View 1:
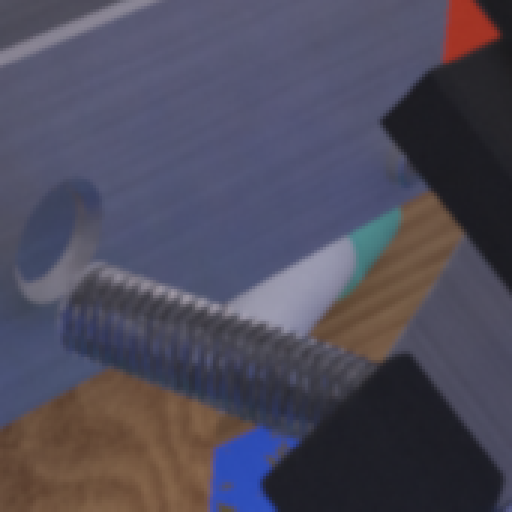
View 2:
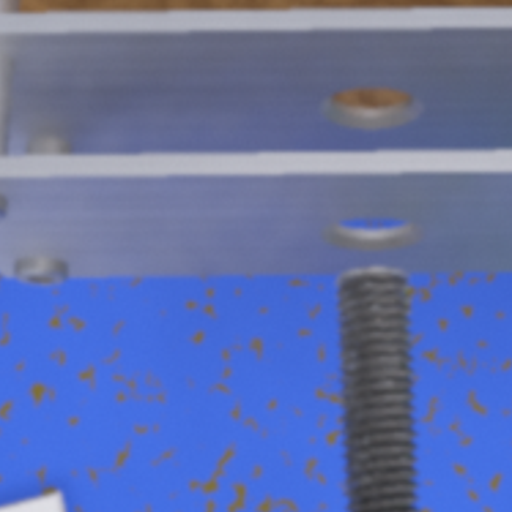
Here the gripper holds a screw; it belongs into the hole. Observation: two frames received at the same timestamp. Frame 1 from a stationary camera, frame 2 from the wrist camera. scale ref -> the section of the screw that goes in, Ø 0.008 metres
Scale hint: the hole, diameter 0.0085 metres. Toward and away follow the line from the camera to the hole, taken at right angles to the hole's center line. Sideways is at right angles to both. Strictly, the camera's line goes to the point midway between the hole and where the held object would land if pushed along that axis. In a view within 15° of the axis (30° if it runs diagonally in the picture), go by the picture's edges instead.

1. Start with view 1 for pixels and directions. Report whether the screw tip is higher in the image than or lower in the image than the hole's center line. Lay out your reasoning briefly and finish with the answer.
Tip at [84, 306], hole at [60, 240]
Gap along the axis ≈ 3.0 mm
Pushed straight in, it lands at [55, 295]
Its miss has a component of 53.1 px toward the bottom of the picture
Scale that way ≈ 12.5 px/mm
Offset = 53.1 / 12.5 = 4.2 mm
Answer: Lower
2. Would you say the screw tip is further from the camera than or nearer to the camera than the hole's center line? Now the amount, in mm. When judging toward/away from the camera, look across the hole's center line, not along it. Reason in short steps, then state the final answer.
View 1: tip at [84, 306], hole at [60, 240]
View 2: tip at [372, 276], hole at [372, 235]
Let g be the gap along the axis, d the offset away from view 1's camera, and s the offset downward in view 1
s ≈ 4.2 mm
In view 1 it looks 3.9 mm out along the axis: 0.83 g + 0.56 d - 0.01 s = 3.9
In view 2 it looks 0.0 mm across the axis (right is positive): 0.85 d - 0.53 s = 0.0
Solving: g = 3.0 mm, d = 2.6 mm
Answer: Further, 2.6 mm
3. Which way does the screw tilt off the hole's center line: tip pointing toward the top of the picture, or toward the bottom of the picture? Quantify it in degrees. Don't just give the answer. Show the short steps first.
Tip at [84, 306]
20 mm back along its center line: [286, 382]
If it were straight, that would be at [281, 384]
The difference has a component of 3.9 px toward the top of the picture
At about 12.96 px/mm, that's 3.9 / 12.96 = 0.3 mm
Its rear end leans asin(0.3 / 20) = 1° that way, so its tip points toward the bottom of the picture
Answer: Down, 1°
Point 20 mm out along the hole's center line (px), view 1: [256, 315]
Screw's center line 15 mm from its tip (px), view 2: [378, 419]
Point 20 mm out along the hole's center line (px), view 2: [374, 432]
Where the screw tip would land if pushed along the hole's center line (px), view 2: [372, 249]
